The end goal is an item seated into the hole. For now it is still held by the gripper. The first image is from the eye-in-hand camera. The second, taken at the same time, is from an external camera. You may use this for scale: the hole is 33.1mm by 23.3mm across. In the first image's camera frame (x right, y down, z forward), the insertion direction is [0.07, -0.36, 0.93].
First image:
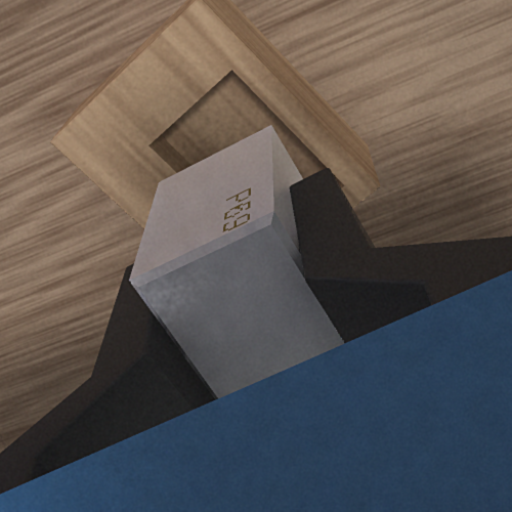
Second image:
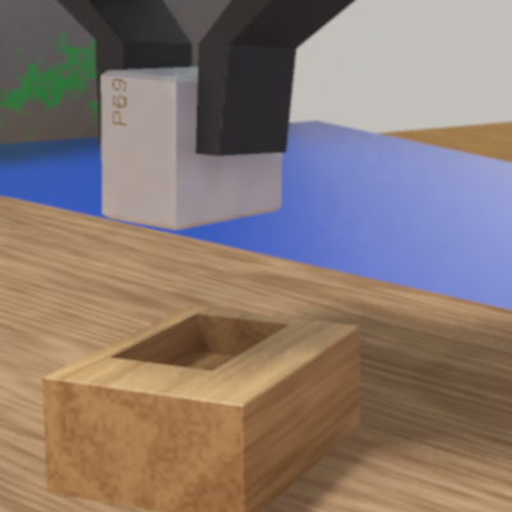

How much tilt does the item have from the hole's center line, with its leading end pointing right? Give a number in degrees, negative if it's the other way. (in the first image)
-1
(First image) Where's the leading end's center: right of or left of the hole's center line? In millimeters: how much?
right, 3.2 mm
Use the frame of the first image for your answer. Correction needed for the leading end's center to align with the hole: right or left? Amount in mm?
left, 3.2 mm
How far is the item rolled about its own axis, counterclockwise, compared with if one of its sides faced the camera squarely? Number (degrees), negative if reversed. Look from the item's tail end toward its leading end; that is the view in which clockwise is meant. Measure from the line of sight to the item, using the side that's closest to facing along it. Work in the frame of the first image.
29
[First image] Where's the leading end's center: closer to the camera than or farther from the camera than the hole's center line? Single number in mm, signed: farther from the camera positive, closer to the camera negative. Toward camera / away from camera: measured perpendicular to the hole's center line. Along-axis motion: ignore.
-0.8
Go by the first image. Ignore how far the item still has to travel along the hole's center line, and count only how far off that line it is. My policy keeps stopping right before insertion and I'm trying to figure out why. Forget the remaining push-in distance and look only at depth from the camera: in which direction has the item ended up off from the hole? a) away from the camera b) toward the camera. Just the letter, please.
b
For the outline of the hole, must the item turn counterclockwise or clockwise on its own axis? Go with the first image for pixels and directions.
counterclockwise
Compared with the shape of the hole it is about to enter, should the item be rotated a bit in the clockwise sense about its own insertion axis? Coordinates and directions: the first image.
No
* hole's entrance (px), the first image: (246, 165)
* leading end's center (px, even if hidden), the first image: (260, 225)
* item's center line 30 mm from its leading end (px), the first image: (259, 340)
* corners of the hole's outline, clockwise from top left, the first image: (148, 145), (231, 69), (344, 185), (260, 252)
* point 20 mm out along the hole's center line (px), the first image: (242, 210)
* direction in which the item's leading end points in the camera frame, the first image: [0.05, -0.39, 0.92]
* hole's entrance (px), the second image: (204, 340)
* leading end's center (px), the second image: (194, 214)
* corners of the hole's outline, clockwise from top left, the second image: (109, 357), (196, 313), (289, 324), (212, 370)
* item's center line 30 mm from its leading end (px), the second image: (194, 72)
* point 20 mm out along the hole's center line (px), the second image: (202, 248)
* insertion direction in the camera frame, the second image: [-0.03, 0.99, 0.17]
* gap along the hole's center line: 26.7 mm
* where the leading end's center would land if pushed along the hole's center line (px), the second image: (196, 336)
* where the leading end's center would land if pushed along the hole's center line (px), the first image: (263, 163)
